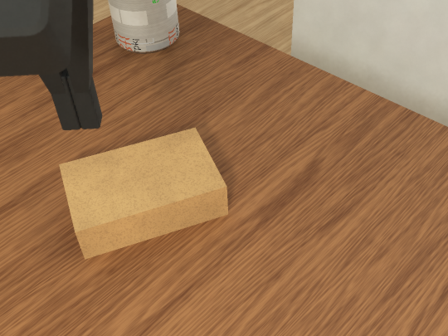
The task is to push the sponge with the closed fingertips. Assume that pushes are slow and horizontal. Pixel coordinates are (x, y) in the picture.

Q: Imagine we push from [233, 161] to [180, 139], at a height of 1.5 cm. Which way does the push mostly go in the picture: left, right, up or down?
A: left

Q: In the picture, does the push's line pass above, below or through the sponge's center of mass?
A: Above it

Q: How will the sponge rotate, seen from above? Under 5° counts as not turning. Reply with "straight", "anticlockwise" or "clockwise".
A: anticlockwise
